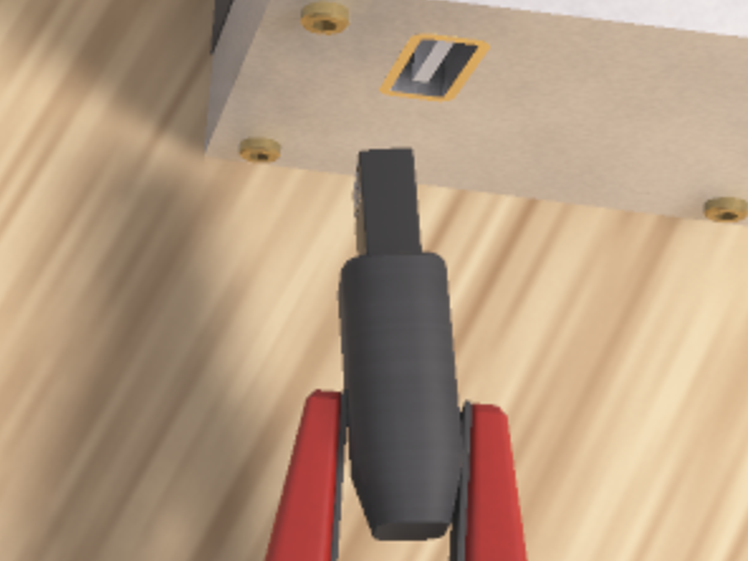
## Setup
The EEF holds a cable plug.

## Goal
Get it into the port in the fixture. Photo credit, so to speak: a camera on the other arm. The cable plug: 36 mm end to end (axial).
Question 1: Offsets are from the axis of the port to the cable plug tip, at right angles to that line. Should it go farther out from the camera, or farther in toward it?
Farther in toward the camera, 1.6 mm.
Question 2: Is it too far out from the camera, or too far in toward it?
Too far out from the camera, 1.6 mm.
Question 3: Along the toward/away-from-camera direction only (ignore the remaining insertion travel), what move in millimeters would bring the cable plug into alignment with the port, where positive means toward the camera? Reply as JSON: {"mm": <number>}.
{"mm": 1.6}
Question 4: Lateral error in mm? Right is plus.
-4.3 mm
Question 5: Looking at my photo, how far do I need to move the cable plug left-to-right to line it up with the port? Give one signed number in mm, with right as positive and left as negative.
+4.3 mm
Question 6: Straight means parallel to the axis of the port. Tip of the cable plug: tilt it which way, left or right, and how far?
8° to the right
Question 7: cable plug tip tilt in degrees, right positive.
-8
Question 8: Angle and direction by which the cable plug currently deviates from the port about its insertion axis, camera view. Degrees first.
10° counterclockwise
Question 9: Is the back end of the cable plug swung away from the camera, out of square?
Yes
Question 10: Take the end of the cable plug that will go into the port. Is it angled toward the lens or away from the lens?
Toward the lens
